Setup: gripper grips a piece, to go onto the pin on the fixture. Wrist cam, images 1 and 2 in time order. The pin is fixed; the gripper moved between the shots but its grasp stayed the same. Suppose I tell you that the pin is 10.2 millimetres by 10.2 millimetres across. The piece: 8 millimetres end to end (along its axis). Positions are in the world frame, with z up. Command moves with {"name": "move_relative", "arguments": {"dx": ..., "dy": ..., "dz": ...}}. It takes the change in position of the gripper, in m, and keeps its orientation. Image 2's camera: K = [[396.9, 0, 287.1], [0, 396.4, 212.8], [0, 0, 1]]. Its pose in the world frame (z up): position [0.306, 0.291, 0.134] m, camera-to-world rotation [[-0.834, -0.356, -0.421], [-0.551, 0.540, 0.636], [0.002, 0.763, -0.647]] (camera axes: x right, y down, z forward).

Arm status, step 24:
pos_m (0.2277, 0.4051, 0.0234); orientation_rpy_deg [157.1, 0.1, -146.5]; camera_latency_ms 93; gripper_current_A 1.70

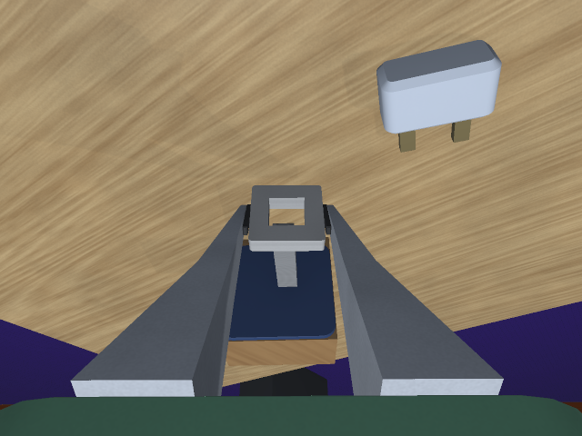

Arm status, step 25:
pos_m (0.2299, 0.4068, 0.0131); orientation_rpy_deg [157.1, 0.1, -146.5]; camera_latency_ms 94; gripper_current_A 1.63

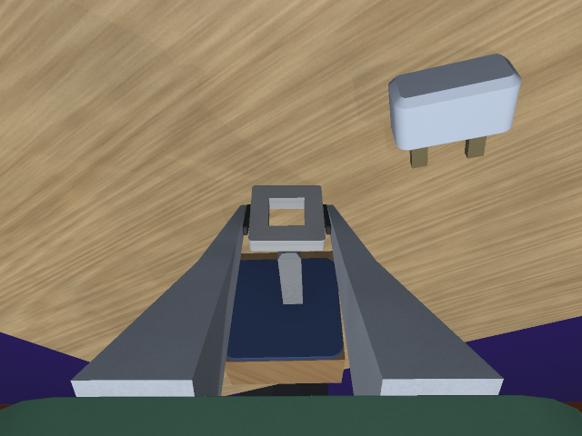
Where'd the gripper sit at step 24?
(0.2277, 0.4051, 0.0234)
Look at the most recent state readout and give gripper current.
1.63 A
